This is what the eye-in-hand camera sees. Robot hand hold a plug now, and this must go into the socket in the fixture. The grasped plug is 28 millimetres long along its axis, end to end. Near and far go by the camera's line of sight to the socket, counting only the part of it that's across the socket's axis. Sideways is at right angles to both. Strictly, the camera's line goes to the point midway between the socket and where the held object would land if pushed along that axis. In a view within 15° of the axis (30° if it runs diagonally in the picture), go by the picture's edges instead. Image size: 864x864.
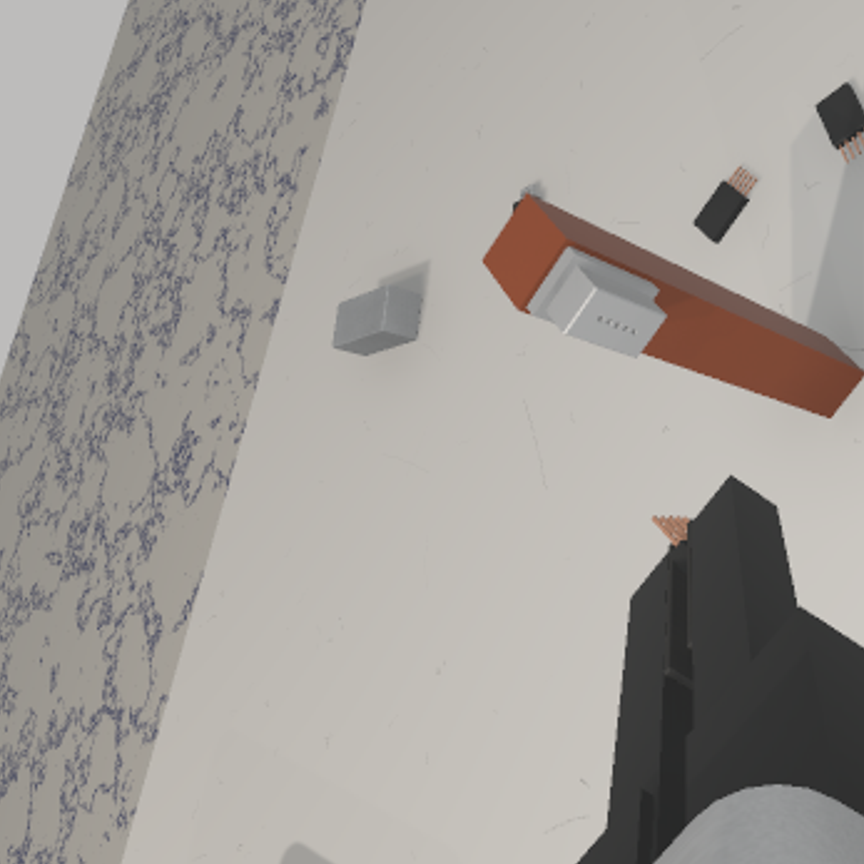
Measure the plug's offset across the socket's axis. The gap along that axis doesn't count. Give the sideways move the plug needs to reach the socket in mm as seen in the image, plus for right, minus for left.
+15.0 mm
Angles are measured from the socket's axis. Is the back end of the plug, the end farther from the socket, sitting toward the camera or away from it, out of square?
Away from it
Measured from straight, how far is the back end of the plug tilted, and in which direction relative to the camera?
7°, away from the camera
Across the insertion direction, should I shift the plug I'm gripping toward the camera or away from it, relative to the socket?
I should shift it toward the camera.
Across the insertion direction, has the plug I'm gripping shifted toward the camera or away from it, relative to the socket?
It has shifted away from the camera.
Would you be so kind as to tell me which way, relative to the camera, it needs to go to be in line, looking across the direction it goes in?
Toward the camera
